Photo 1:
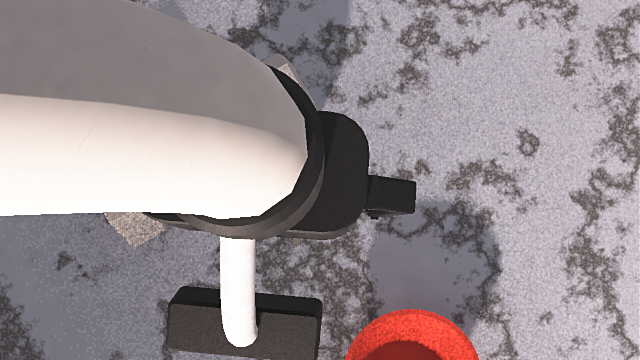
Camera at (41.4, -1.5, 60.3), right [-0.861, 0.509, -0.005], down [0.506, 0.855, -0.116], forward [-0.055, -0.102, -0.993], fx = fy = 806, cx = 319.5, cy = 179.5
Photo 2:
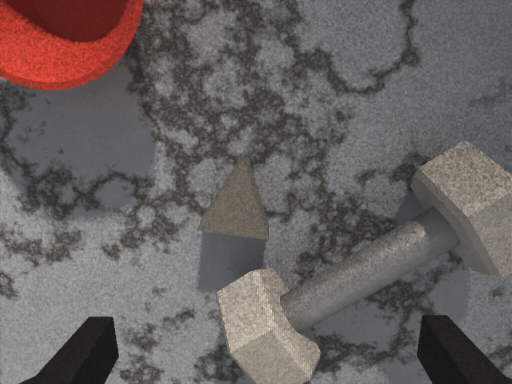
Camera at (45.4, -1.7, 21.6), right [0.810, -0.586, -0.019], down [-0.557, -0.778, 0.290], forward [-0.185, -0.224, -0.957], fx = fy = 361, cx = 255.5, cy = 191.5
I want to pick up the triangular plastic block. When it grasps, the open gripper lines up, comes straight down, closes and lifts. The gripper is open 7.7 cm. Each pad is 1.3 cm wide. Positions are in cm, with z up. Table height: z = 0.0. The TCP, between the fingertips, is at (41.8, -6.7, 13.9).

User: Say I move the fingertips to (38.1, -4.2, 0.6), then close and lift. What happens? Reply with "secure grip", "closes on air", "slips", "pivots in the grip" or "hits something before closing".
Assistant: hits something before closing

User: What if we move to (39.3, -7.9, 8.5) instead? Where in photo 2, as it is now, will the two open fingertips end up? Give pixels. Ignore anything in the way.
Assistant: (139, 299) and (323, 298)

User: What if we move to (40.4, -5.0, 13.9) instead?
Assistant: (26, 317) and (331, 316)

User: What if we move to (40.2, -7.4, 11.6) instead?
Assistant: (119, 327) and (353, 326)
